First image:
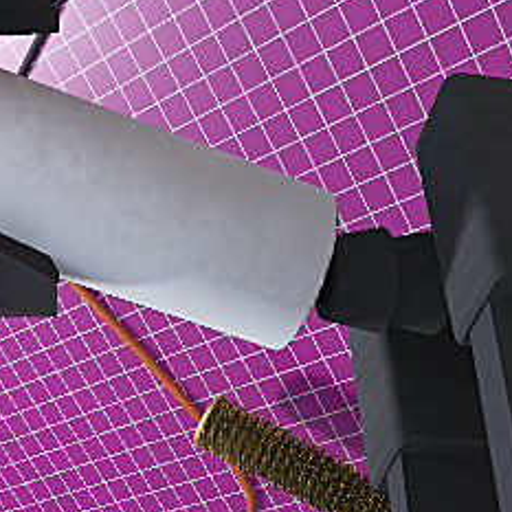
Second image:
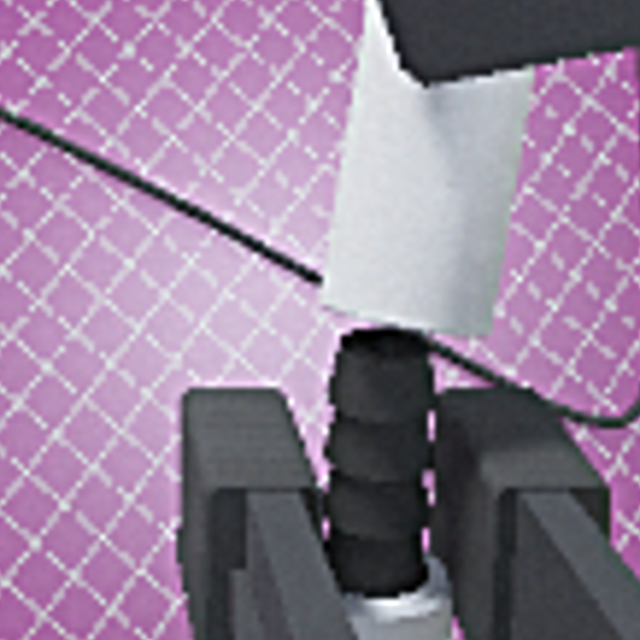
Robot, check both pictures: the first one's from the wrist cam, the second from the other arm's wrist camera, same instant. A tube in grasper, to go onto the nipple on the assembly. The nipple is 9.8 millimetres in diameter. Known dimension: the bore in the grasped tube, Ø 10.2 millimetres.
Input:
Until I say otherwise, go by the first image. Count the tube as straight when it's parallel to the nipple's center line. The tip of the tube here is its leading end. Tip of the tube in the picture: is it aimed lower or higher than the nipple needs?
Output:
lower
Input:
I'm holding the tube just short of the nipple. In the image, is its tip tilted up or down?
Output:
Down
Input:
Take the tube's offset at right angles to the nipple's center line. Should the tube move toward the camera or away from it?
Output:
away
